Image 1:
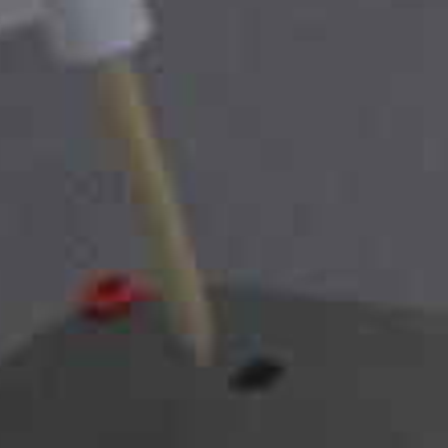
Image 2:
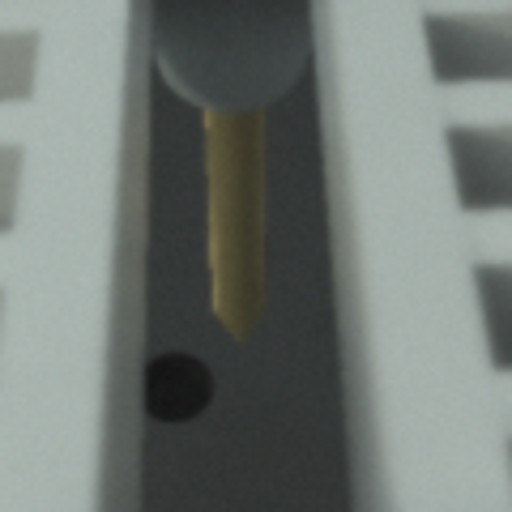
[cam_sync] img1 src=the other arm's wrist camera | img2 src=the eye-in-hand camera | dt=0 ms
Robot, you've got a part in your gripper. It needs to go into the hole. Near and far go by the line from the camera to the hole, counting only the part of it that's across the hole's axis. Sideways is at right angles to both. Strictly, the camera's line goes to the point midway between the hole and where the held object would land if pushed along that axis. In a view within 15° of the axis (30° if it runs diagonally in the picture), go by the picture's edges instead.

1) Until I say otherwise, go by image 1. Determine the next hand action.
Swing the part's back end 6° towards the camera, pivoting on its bottom. Shift the part 4.2 mm right and 1.7 mm away from the camera. Then guide it straight in.
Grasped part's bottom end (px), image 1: [205, 364]
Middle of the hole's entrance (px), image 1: [255, 375]
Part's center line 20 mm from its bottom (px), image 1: [150, 192]
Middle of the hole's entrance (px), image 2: [175, 387]
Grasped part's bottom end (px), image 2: [241, 339]
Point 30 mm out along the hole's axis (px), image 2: [154, 117]
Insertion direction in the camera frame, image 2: [-0.01, 0.74, 0.67]
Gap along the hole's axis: 4.3 mm
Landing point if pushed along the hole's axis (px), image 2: [242, 374]
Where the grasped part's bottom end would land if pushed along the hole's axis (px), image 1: [214, 398]
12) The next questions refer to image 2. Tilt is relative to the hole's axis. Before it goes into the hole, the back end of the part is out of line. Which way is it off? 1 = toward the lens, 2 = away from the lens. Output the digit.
1
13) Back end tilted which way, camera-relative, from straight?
Toward the camera.
